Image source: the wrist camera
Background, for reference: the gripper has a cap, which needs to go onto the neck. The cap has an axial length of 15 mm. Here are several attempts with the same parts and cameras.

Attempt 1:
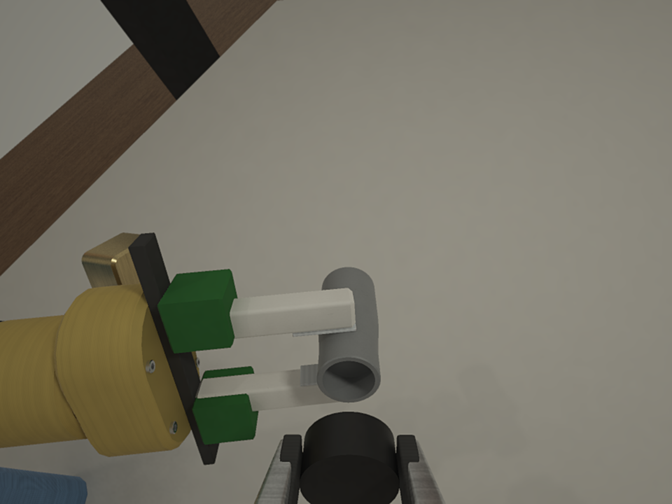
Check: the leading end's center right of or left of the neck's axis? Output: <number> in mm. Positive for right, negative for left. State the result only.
0.0
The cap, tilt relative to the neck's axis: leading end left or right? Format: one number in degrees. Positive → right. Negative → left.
0
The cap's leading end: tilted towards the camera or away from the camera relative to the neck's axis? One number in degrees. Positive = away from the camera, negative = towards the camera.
0
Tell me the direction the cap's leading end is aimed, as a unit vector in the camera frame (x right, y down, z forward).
[0.02, -0.46, 0.89]
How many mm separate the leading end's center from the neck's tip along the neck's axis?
27.7 mm

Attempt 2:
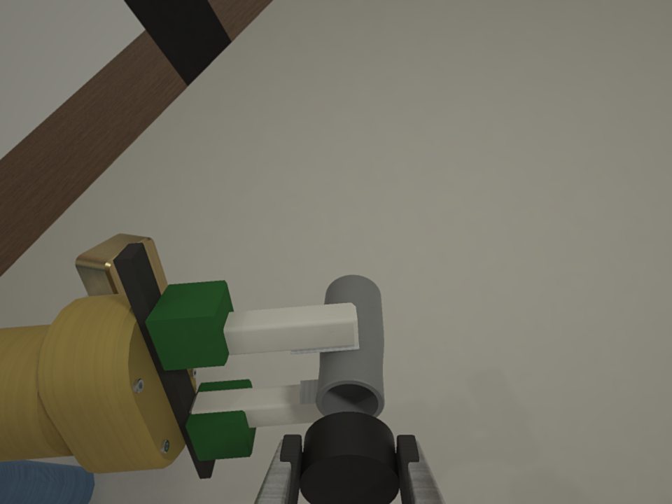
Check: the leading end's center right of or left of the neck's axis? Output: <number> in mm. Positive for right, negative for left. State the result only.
0.1
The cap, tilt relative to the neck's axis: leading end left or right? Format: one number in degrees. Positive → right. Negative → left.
-2
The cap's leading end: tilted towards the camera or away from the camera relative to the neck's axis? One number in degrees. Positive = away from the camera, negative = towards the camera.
2
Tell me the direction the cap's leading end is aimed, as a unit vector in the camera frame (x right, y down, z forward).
[0.02, -0.46, 0.89]
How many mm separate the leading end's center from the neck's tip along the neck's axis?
15.6 mm

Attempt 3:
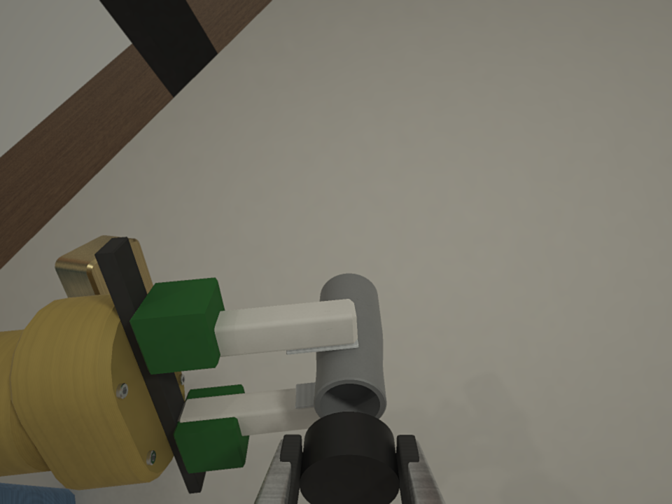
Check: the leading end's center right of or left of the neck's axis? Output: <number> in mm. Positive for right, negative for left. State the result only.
-0.4
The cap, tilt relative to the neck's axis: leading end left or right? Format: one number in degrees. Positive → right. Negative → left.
0
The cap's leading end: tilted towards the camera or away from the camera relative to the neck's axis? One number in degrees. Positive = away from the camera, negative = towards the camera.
0
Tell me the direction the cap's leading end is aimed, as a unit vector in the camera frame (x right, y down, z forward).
[0.02, -0.46, 0.89]
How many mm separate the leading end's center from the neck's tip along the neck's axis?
9.5 mm

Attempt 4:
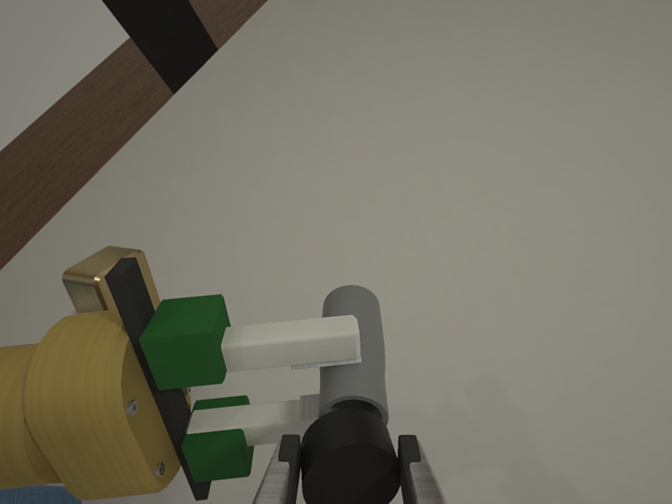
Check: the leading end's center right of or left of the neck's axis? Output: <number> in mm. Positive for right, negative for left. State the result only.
-2.8
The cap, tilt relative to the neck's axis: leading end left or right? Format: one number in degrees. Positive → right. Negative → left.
-8
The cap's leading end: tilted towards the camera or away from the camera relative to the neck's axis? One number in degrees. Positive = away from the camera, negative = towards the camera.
10
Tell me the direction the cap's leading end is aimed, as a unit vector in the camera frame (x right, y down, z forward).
[-0.13, -0.31, 0.94]
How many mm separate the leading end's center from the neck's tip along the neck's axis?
10.3 mm

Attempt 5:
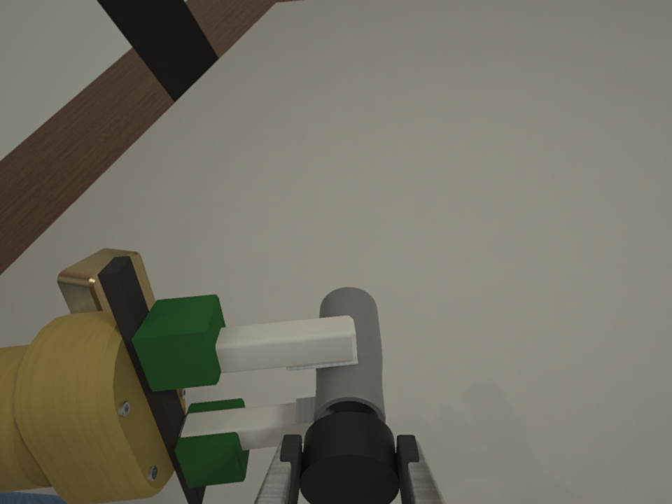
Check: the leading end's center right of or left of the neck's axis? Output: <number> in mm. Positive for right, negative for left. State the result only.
-0.2
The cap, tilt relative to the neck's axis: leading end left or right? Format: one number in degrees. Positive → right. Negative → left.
0
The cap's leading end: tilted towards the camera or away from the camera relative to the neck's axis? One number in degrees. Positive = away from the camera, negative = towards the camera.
0
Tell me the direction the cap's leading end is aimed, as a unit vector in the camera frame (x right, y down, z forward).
[0.02, -0.46, 0.89]
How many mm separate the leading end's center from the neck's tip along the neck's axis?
7.7 mm

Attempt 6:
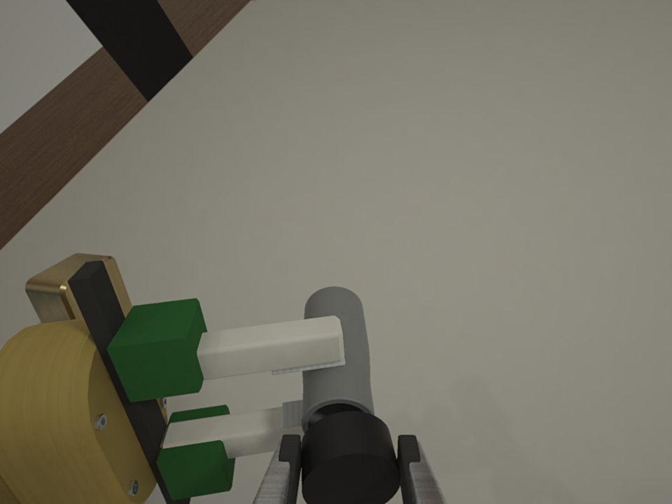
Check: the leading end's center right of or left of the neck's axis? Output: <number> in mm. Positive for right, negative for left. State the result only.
2.3
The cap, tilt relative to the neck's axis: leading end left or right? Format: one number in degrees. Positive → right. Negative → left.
-4
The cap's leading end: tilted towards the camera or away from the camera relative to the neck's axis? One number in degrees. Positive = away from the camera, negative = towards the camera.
0
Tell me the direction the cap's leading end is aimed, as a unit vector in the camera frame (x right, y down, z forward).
[-0.11, -0.45, 0.89]
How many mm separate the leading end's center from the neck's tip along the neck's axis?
5.1 mm

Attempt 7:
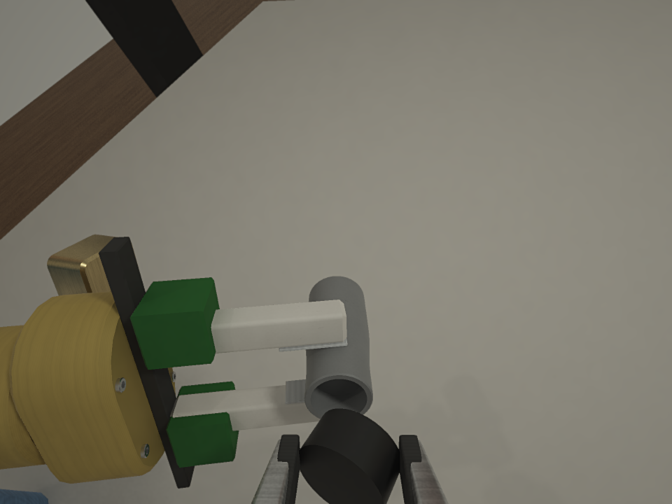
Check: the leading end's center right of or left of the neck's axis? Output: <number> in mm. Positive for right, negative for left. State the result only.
6.8
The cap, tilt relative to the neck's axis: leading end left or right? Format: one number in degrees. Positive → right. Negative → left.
30
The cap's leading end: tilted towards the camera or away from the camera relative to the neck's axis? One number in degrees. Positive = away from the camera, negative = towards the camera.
-1
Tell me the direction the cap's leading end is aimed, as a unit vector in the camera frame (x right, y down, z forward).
[0.48, -0.43, 0.76]
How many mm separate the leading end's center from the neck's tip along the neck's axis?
17.1 mm

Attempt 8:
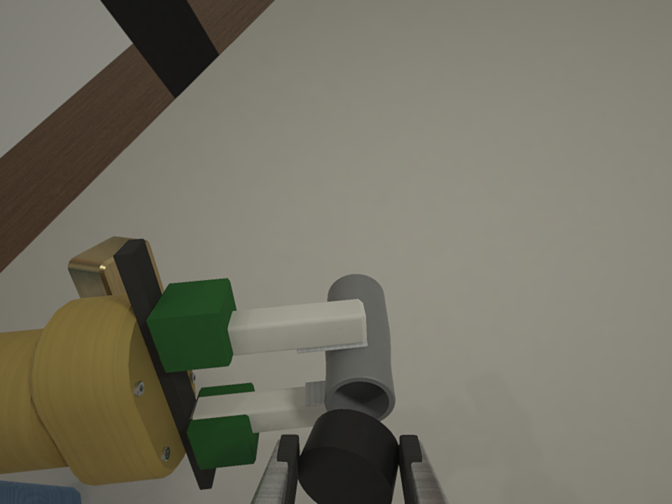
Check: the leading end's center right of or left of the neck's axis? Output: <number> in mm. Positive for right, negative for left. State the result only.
-2.0
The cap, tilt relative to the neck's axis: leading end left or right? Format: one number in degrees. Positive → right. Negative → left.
16
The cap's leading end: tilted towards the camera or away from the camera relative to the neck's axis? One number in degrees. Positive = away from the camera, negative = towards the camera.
4
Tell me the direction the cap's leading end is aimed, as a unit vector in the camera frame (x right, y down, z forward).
[0.29, -0.38, 0.88]
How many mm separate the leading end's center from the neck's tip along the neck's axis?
12.9 mm
